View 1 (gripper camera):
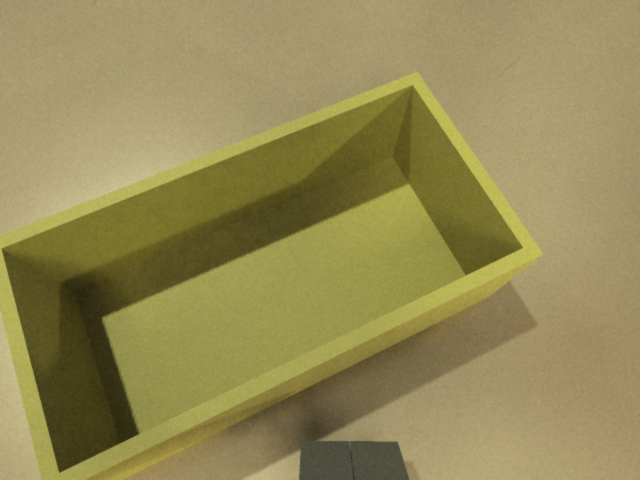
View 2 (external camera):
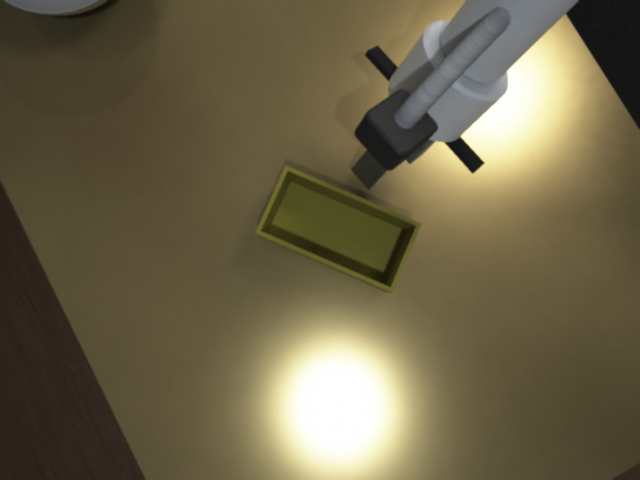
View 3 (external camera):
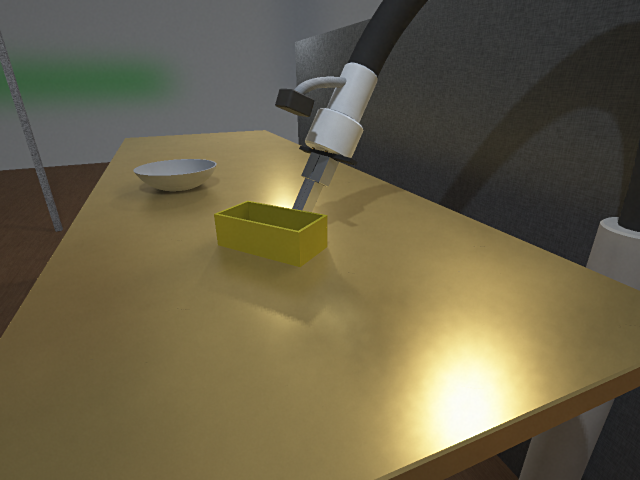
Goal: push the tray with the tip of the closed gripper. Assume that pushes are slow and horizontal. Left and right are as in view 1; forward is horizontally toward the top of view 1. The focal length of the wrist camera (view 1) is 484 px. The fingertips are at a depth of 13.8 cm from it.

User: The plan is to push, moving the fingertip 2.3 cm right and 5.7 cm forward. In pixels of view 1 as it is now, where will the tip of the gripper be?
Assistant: (413, 279)

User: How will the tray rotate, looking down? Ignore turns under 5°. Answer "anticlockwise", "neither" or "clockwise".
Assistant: anticlockwise
